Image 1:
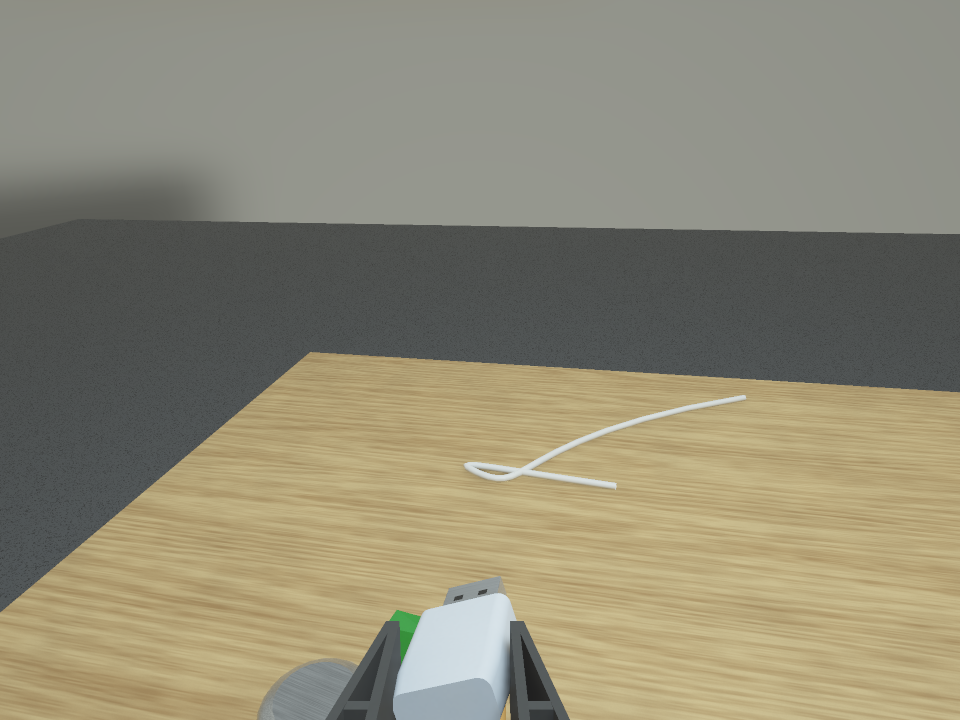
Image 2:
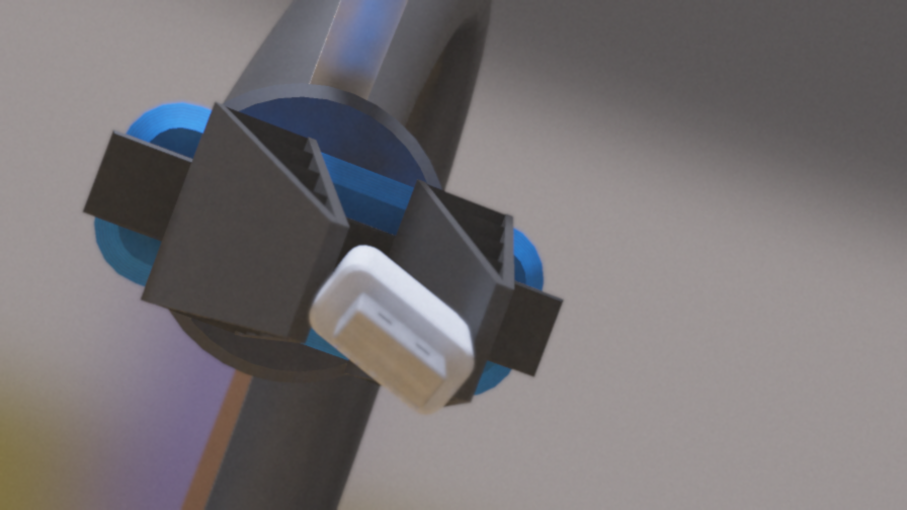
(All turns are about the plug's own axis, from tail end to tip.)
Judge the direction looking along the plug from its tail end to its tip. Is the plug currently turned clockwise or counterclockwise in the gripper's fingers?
Counterclockwise

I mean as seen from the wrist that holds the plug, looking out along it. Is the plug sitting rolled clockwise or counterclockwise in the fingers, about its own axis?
Counterclockwise

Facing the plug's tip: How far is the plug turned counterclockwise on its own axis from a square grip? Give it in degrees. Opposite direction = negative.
-17.9
